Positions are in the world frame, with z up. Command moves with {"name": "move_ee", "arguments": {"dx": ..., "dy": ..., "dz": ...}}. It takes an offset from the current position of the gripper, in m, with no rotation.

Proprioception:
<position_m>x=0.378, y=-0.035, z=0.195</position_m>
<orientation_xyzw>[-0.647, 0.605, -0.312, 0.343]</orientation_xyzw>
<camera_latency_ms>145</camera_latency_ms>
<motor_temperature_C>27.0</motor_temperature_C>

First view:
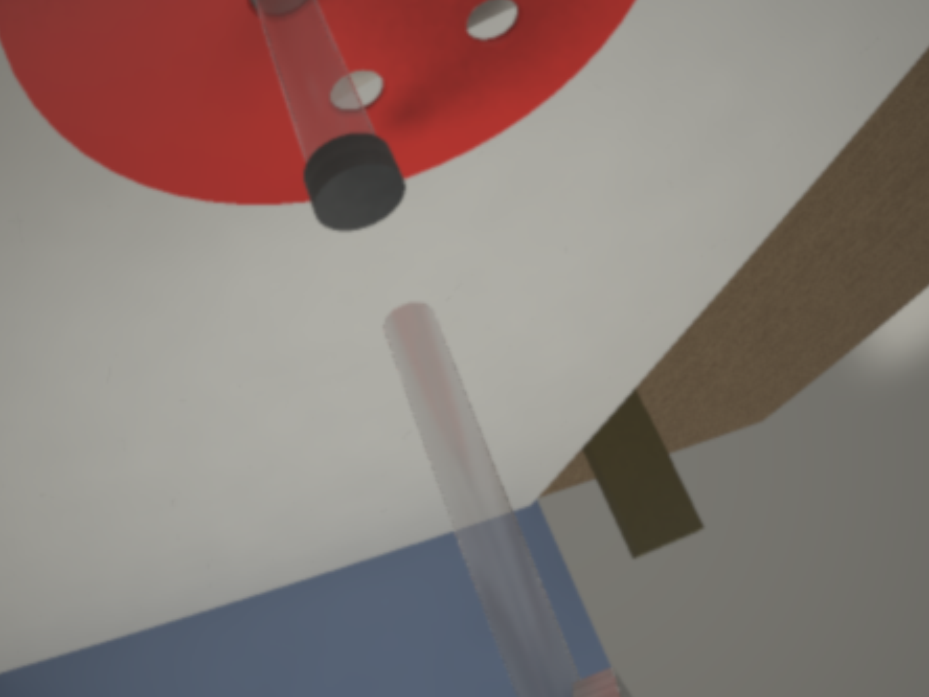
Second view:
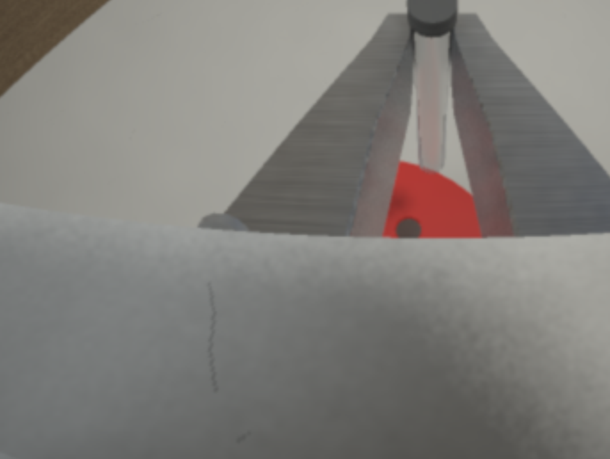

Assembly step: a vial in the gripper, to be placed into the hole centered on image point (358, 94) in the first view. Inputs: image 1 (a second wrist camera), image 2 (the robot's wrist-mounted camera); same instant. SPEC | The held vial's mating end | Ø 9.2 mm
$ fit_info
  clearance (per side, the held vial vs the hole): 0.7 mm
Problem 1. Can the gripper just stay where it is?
{"name": "move_ee", "arguments": {"dx": 0.000, "dy": 0.000, "dz": 0.000}}
